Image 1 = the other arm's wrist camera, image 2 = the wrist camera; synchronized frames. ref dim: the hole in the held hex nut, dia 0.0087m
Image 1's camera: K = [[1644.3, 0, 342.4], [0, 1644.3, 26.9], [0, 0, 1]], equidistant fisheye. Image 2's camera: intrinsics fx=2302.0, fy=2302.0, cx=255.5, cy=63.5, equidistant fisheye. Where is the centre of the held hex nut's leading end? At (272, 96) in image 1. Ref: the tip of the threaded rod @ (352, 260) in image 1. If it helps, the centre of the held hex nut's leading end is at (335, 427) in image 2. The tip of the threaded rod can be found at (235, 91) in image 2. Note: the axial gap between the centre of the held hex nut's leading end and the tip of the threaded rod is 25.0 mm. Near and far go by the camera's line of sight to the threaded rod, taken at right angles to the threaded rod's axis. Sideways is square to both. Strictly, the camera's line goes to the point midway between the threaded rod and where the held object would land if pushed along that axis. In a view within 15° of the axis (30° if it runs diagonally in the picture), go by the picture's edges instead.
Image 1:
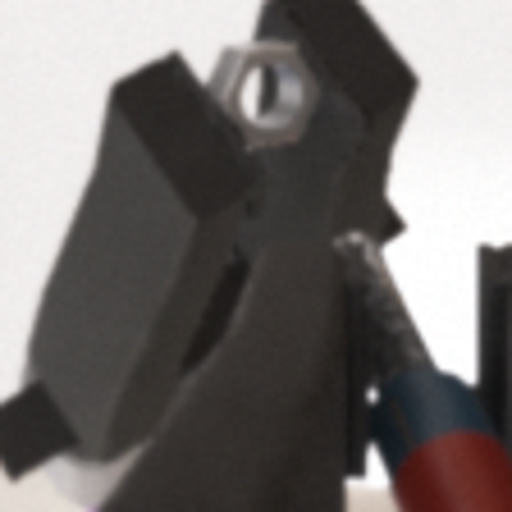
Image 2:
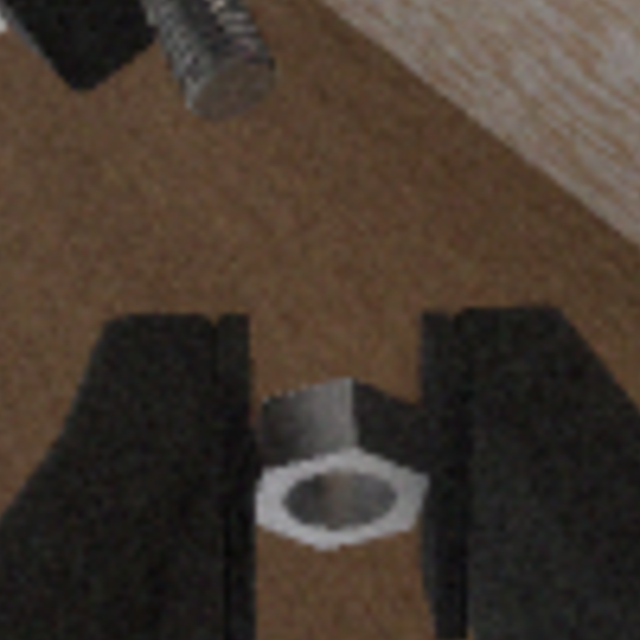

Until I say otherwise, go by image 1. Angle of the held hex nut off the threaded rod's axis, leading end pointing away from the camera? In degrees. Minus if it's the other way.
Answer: -7
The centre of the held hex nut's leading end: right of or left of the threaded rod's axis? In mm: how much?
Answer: left, 1 mm
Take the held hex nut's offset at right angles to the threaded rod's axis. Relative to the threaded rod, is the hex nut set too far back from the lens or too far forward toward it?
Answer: Too far forward toward the lens, 12 mm.
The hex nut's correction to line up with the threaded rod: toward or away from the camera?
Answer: Away
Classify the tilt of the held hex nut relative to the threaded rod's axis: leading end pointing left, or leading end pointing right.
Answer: right
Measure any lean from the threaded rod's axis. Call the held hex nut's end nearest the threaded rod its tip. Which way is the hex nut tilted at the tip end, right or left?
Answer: Right
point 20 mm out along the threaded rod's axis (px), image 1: (318, 184)
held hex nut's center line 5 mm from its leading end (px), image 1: (256, 90)
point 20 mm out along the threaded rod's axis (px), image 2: (331, 297)
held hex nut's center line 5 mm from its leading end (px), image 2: (338, 481)
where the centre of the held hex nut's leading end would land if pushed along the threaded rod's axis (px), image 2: (220, 176)
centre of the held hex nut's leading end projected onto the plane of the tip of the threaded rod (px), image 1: (311, 184)
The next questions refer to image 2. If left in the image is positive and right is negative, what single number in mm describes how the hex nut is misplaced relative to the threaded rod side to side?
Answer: +4 mm
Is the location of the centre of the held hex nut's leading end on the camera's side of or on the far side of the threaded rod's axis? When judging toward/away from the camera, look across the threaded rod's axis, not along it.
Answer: far side
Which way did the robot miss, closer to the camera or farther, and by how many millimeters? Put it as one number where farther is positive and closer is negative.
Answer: +11 mm
